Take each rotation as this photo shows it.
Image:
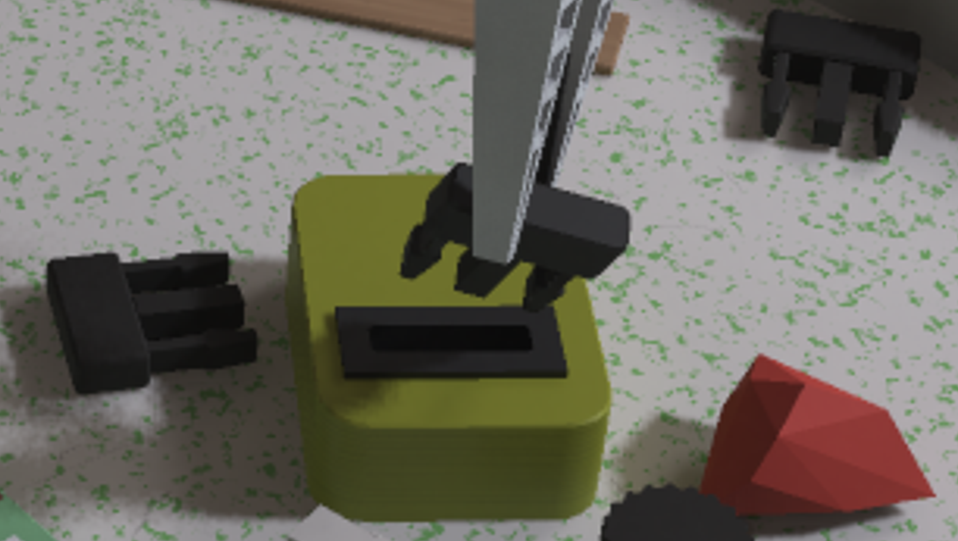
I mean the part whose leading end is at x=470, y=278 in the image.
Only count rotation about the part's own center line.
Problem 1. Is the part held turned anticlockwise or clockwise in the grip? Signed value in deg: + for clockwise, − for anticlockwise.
-30
